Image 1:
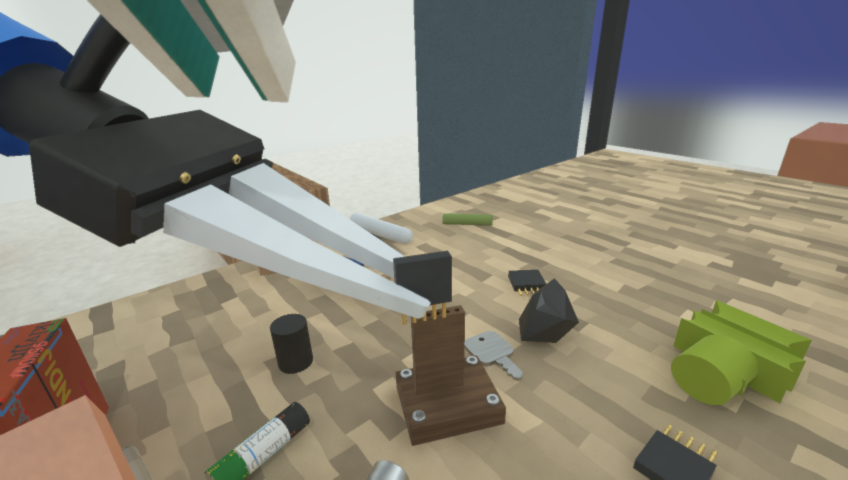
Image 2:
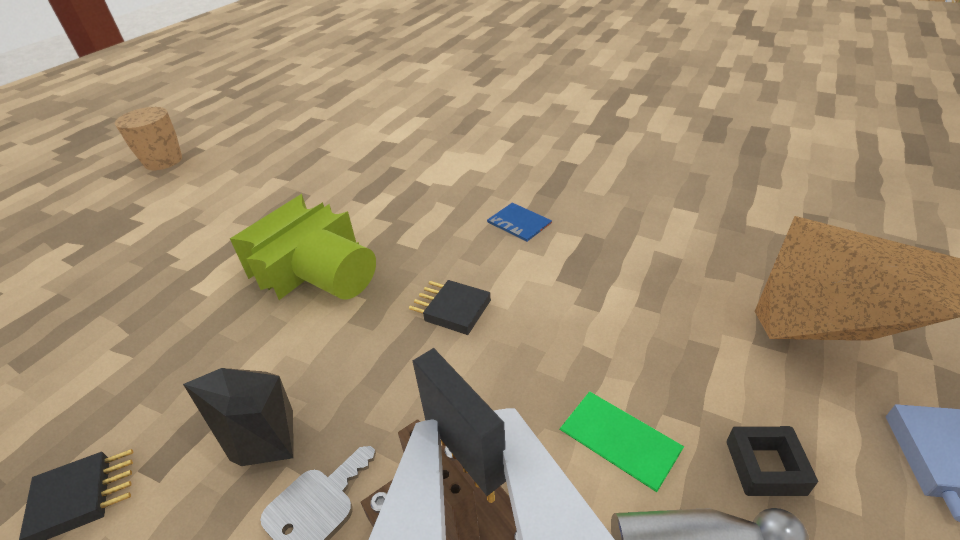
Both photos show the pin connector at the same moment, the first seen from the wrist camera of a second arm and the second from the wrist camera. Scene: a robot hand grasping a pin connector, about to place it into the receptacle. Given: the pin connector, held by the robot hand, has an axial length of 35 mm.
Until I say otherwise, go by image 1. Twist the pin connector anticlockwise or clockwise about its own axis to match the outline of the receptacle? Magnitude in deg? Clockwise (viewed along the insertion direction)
0.3° clockwise

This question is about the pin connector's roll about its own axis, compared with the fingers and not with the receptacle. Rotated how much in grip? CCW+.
+30.0°

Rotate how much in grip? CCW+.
-30.0°

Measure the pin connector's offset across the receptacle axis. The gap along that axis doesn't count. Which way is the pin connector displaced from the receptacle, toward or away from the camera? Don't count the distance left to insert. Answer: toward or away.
toward

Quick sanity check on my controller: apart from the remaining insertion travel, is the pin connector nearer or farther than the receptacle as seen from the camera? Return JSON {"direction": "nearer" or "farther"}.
{"direction": "nearer"}

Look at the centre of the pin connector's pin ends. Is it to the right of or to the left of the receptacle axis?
left

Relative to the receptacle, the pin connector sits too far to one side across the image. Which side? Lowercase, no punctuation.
left
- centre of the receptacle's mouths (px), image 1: (437, 313)
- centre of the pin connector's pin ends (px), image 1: (424, 319)
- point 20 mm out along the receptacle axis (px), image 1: (437, 279)
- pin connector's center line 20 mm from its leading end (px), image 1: (423, 285)
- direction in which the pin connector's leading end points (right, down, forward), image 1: [0.03, 0.91, 0.42]
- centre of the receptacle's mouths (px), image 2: (433, 459)
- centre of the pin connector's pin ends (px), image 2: (467, 469)
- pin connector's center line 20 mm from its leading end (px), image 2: (460, 427)
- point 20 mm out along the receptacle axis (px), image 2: (424, 417)
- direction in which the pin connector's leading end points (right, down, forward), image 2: [0.06, 0.75, 0.66]
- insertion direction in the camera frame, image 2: [0.06, 0.75, 0.66]
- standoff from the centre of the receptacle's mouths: 1.0 mm
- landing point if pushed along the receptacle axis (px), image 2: (467, 471)
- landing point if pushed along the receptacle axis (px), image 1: (424, 321)

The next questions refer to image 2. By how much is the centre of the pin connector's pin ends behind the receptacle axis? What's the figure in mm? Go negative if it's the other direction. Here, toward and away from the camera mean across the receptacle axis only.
-5.4

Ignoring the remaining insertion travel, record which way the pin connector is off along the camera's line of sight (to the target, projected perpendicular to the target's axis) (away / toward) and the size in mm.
Toward, 5.4 mm
